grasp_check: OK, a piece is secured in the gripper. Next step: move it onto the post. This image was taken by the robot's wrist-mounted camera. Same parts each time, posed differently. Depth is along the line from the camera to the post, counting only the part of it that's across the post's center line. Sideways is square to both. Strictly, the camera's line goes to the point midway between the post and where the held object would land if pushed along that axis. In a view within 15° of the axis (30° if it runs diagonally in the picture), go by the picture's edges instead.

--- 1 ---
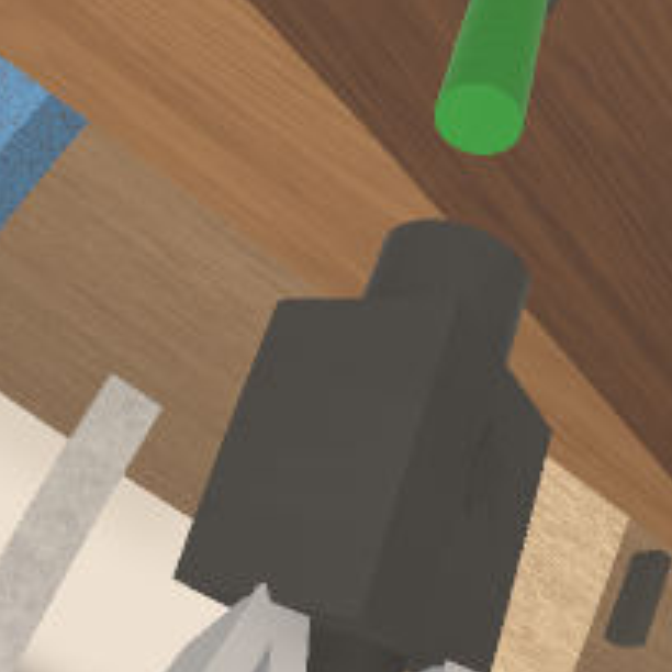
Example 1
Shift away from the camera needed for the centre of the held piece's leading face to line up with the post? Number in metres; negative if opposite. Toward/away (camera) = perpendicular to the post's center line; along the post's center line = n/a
0.0025
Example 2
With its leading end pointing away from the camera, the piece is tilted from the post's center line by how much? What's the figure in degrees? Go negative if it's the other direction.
-11
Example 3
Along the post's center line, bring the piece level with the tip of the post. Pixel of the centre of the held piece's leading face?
[493, 106]
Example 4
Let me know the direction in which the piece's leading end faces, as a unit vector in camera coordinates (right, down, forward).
[0.25, -0.89, 0.39]

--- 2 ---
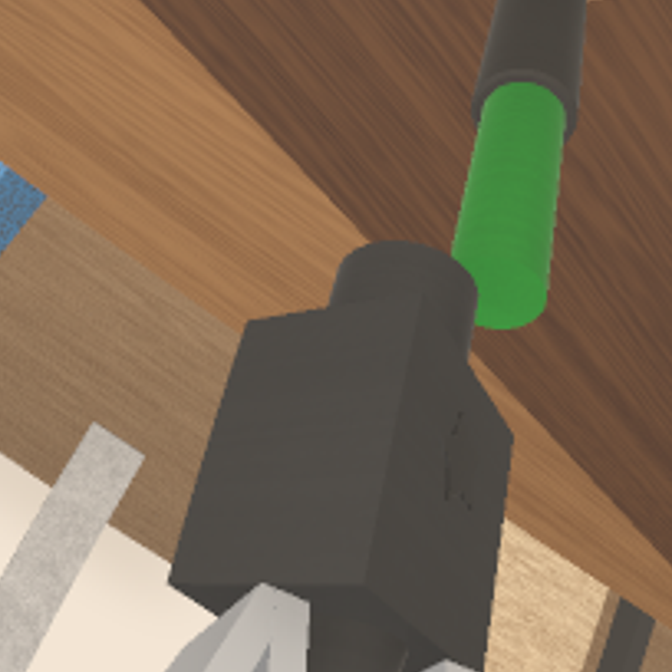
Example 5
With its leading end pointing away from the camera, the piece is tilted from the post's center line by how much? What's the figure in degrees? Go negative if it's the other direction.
-5
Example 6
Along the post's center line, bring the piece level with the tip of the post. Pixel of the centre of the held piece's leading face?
[409, 280]
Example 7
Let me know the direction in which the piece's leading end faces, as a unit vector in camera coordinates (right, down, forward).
[0.12, -0.84, 0.53]

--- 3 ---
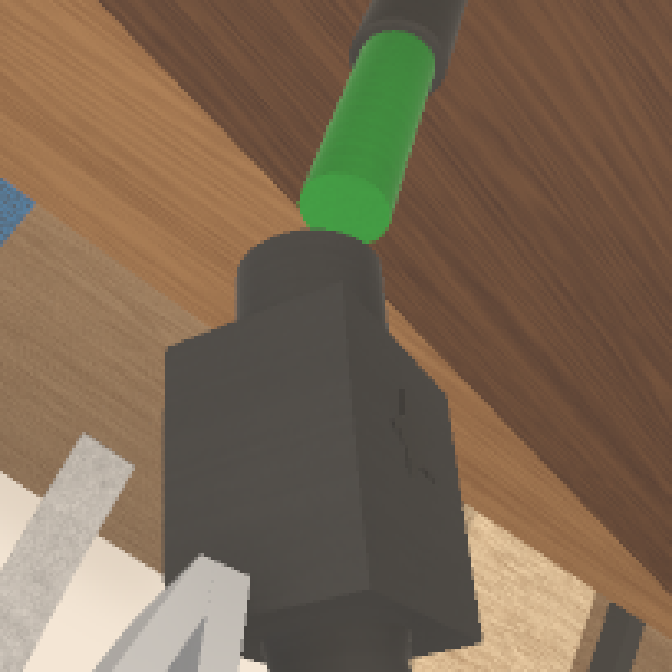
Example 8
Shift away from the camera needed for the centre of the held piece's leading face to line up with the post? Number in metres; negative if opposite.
0.0017
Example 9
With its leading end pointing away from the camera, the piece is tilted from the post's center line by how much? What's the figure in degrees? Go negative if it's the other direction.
-5
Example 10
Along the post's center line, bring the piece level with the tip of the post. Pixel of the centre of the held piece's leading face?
[336, 195]
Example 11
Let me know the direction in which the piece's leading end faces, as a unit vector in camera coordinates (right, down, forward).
[-0.15, -0.88, 0.45]

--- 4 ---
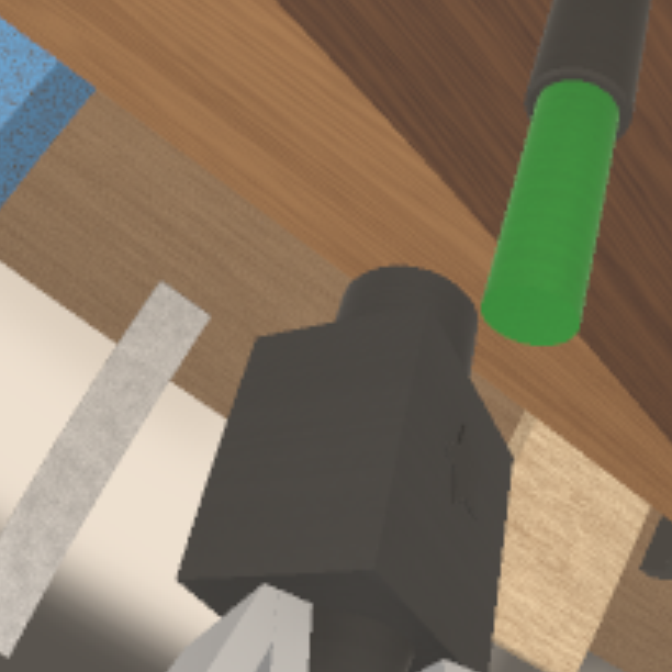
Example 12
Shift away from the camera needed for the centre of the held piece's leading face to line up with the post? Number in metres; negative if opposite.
-0.0028
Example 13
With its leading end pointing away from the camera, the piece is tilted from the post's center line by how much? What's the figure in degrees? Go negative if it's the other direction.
10
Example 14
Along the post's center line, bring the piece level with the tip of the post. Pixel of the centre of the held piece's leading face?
[414, 300]
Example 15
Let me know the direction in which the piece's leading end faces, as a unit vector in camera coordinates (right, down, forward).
[0.11, -0.79, 0.61]

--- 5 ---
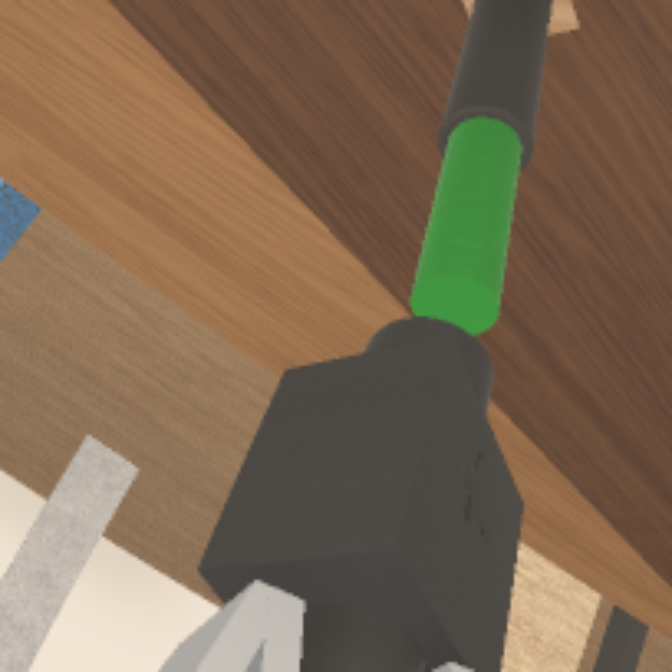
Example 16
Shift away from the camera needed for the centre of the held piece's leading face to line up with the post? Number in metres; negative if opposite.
-0.0003
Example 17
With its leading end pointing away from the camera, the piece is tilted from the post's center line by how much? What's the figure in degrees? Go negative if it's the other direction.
10
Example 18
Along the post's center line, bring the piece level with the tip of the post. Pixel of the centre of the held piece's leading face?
[441, 305]
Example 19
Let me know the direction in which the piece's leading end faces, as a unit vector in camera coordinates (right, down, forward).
[0.13, -0.66, 0.74]

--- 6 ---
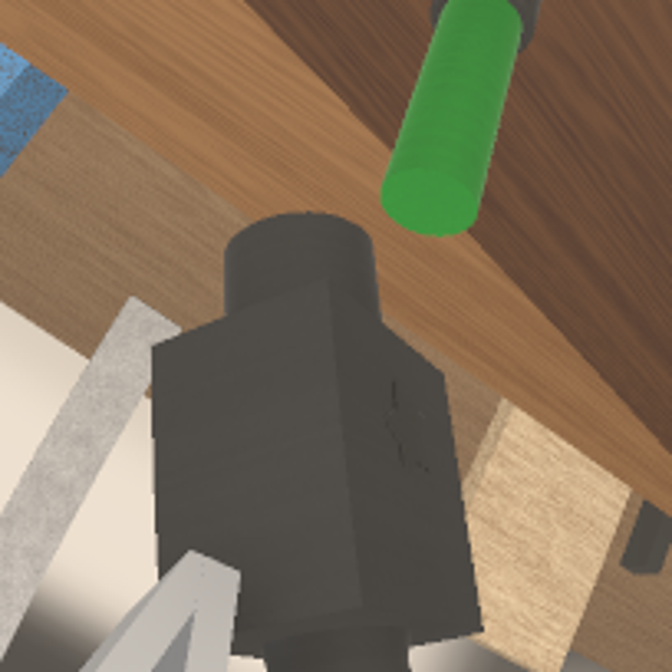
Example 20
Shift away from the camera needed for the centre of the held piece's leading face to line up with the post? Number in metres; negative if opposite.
0.0006
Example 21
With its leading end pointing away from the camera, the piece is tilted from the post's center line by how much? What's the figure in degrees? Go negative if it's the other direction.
-2
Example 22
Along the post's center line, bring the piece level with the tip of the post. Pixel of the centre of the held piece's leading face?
[330, 168]
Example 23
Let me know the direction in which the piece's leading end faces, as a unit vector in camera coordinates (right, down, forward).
[-0.16, -0.92, 0.36]

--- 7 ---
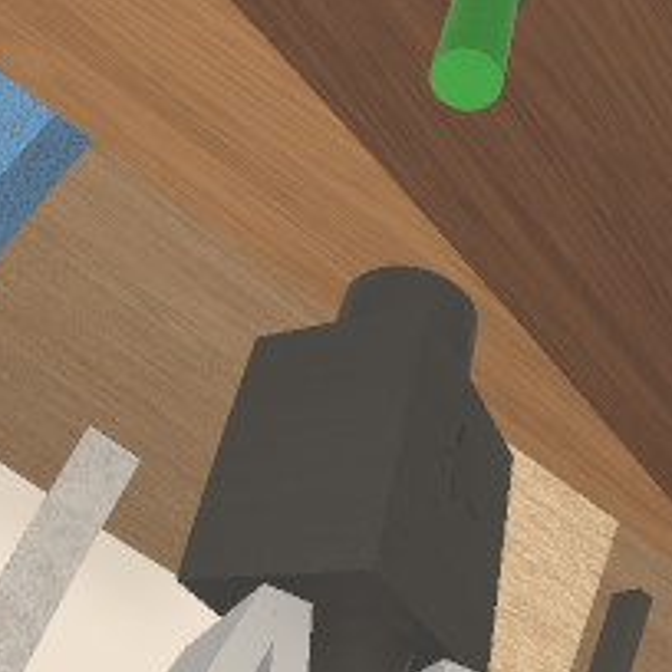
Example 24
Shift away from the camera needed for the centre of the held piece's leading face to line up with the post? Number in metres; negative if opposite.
0.0000
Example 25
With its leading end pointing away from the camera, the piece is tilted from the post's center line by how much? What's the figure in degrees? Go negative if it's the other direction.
0
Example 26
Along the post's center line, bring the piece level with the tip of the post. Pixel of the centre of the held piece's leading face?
[465, 79]
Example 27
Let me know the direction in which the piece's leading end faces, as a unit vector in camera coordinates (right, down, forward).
[0.11, -0.79, 0.61]

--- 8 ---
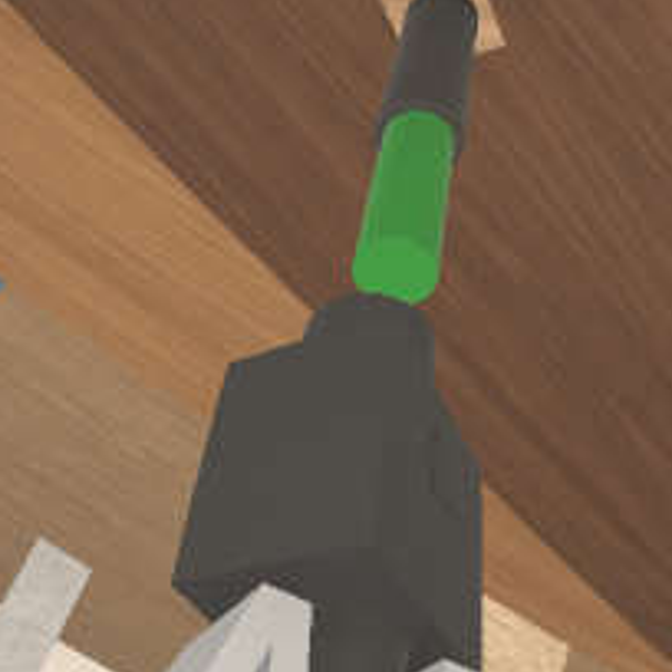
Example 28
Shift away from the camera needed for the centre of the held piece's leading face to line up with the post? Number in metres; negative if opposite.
0.0009
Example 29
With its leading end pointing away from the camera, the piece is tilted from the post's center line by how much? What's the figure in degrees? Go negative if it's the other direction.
2
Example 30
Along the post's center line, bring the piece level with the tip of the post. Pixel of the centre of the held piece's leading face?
[384, 265]
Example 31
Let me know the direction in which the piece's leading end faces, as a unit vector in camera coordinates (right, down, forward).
[-0.01, -0.71, 0.70]
